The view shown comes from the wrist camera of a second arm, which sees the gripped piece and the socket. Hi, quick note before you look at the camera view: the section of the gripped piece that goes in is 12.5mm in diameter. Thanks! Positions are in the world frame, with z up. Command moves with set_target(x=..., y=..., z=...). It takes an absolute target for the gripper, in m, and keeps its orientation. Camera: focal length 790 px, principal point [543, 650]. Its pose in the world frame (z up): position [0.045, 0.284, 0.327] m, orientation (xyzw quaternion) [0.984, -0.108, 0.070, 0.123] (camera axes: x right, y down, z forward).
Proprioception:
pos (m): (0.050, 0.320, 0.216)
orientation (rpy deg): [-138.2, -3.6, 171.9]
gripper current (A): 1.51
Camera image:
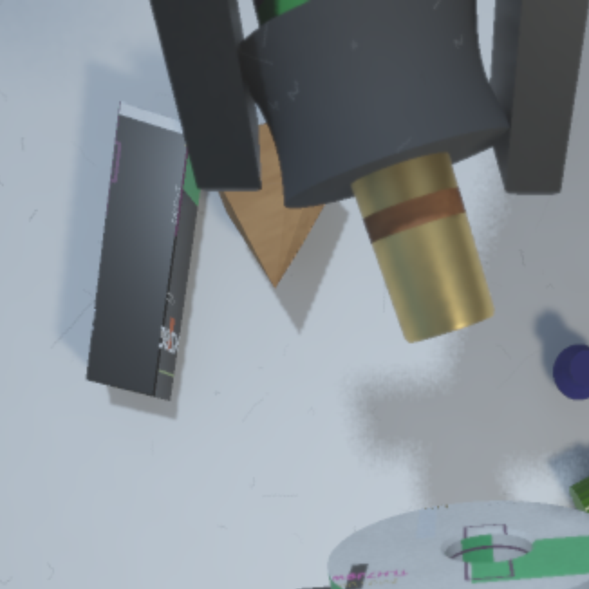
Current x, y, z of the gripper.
(0.050, 0.320, 0.216)
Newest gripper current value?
1.51 A
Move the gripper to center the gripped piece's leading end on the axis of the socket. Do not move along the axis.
set_target(x=0.052, y=0.320, z=0.216)
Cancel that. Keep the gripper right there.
set_target(x=0.050, y=0.320, z=0.216)
